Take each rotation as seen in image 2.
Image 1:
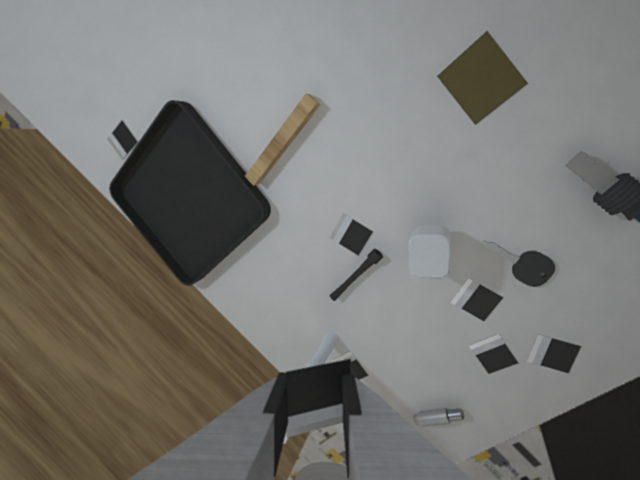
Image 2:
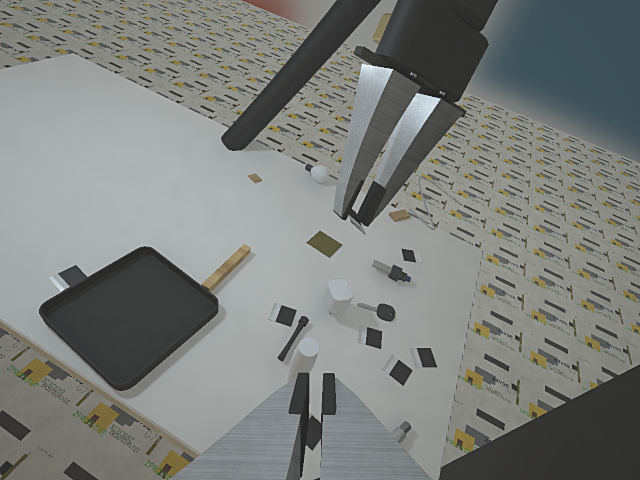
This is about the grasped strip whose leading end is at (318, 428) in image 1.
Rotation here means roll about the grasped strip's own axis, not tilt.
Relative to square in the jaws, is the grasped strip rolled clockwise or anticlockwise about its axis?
Clockwise
